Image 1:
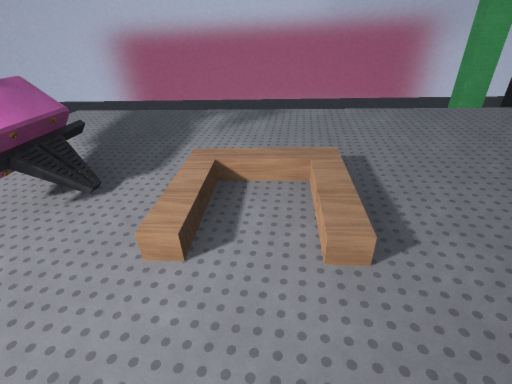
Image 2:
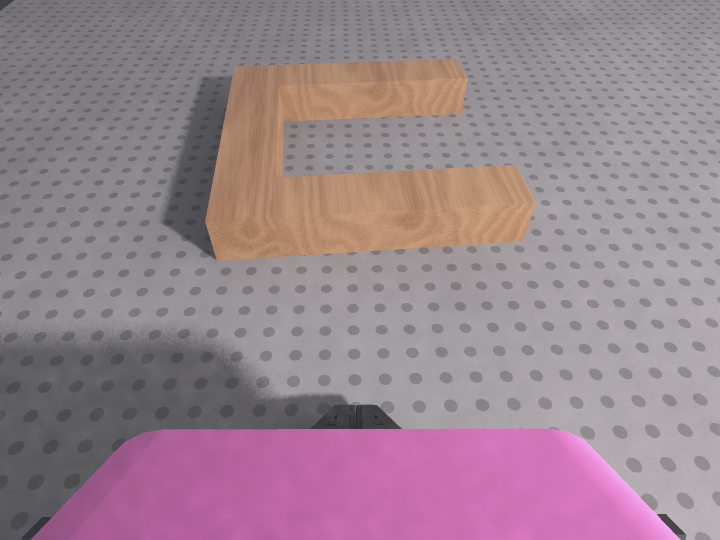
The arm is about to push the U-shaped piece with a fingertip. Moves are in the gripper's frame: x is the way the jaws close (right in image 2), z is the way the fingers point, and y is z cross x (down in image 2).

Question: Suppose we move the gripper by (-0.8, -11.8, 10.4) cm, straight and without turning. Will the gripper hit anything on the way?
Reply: Yes

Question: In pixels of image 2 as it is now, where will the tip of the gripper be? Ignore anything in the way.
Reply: (338, 66)

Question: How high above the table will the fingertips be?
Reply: 3.3 cm
